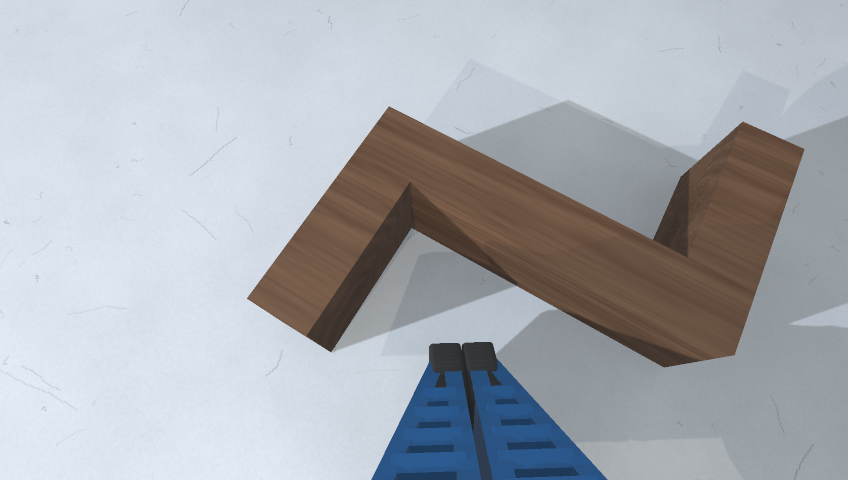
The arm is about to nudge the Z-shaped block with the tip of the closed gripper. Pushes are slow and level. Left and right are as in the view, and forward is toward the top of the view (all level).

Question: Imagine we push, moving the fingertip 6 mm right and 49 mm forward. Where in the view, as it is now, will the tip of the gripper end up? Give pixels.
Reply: [477, 187]

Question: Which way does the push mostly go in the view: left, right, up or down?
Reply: up

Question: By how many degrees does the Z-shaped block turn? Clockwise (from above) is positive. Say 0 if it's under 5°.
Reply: 22
